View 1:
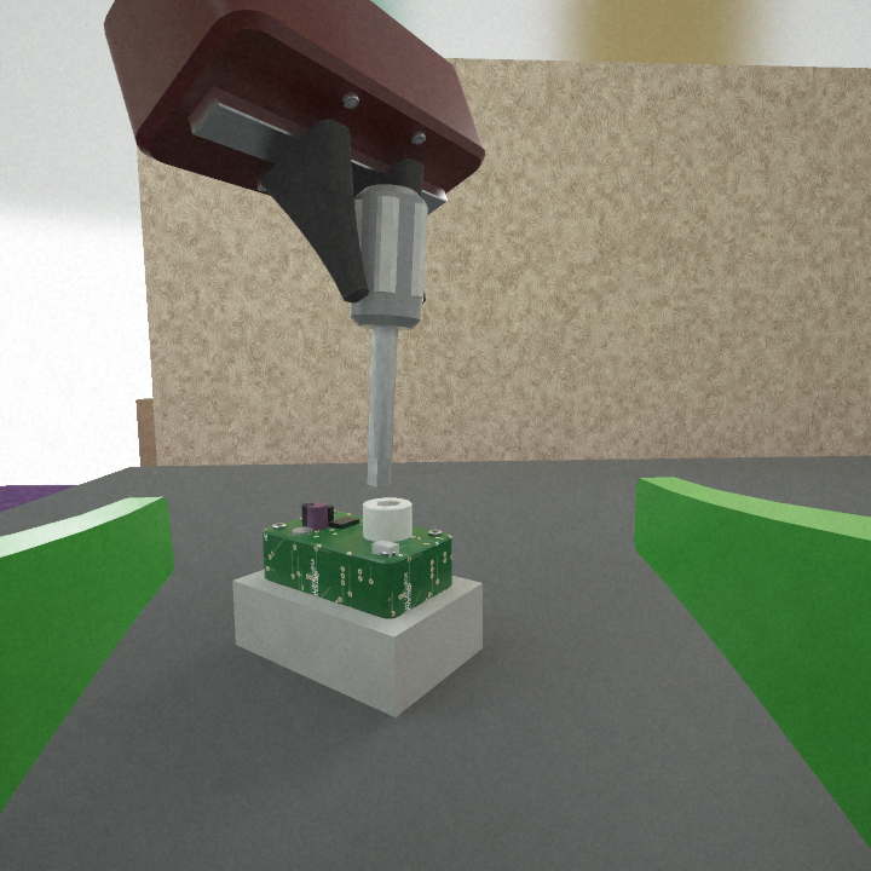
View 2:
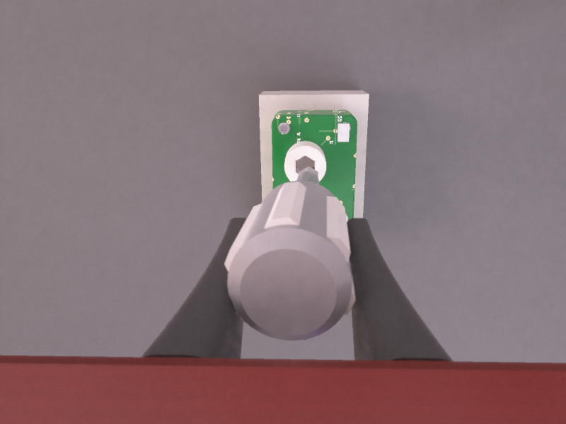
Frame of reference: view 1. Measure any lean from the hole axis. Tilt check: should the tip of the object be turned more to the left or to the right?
right
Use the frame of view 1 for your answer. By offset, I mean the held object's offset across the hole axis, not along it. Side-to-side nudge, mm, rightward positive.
2.8 mm
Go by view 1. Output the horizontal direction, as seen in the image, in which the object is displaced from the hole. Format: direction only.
left
